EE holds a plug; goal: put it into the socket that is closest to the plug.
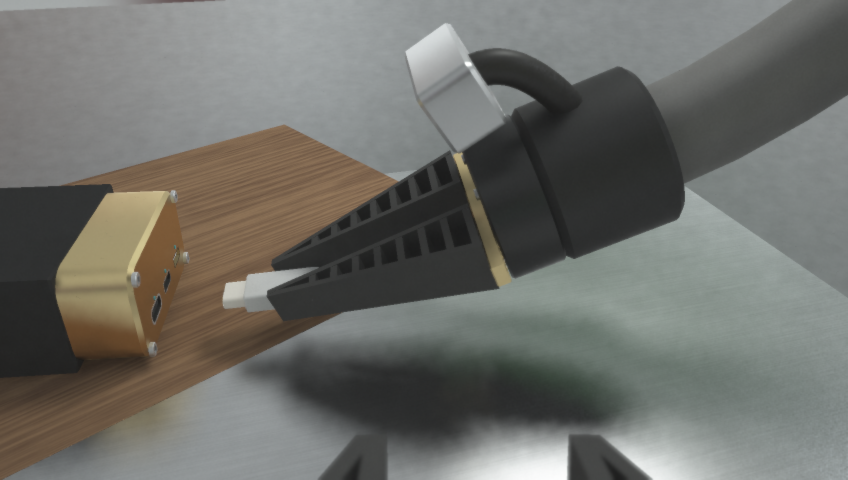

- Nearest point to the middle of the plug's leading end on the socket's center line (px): (227, 304)
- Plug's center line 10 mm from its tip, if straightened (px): (247, 294)
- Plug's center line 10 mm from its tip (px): (246, 293)
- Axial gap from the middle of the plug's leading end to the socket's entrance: 32.7 mm
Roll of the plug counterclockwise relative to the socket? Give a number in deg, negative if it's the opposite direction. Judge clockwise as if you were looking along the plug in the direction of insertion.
+2
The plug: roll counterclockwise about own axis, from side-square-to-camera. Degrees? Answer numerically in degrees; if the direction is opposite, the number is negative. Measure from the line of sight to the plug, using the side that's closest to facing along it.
+36
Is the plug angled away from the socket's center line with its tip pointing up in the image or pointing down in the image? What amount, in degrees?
4° down
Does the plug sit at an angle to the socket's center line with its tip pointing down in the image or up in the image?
Down
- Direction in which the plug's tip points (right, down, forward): [-0.99, 0.11, -0.06]
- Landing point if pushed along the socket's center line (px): (153, 299)
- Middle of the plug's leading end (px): (225, 295)
